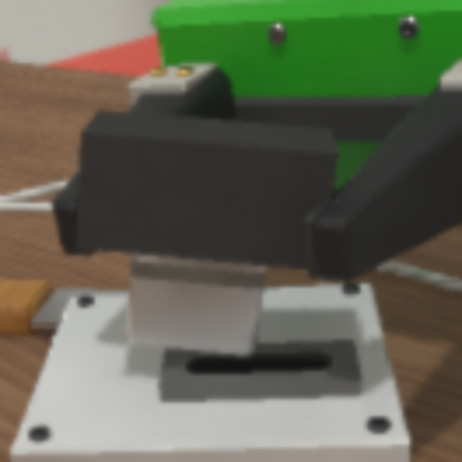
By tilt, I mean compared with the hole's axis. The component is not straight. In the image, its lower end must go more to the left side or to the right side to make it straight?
right

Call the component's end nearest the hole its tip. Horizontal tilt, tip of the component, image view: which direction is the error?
Left

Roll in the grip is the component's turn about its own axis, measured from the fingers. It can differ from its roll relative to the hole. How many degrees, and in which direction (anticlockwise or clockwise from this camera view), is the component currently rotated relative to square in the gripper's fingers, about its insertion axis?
28°, anticlockwise

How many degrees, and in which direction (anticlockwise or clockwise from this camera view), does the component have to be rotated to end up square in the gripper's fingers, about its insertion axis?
28°, clockwise

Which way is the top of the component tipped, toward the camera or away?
away

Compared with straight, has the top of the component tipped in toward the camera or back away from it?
It has tipped 4 degrees back away from the camera.

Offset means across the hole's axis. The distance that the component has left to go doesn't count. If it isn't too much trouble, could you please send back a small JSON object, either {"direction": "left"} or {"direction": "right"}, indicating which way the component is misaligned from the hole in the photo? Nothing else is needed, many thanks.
{"direction": "left"}
